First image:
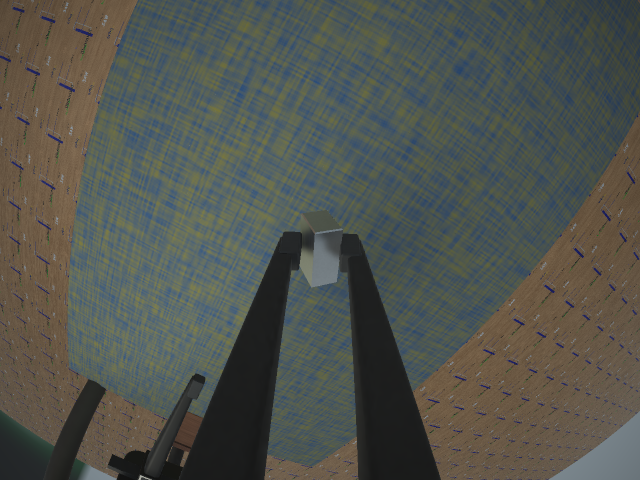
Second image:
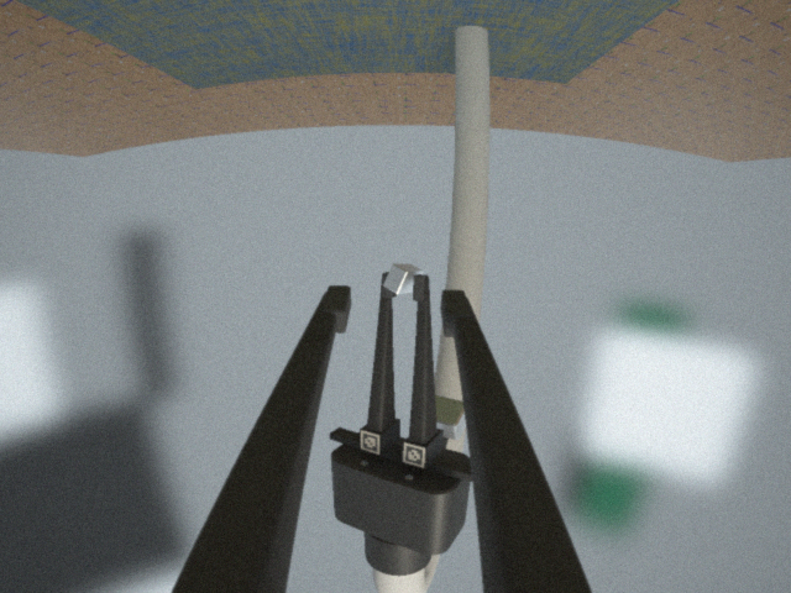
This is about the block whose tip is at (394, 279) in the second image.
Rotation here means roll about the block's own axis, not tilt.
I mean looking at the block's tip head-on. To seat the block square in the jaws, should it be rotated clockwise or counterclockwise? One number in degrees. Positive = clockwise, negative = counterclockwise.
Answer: -22.7

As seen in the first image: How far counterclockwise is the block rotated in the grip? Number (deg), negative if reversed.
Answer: 22.7

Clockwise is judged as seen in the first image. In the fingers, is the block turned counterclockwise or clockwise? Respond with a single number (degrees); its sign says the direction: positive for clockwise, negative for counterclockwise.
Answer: -22.7

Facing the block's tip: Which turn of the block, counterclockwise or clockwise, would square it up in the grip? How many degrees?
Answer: Counterclockwise, 22.7 degrees

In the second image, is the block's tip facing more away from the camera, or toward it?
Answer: Toward
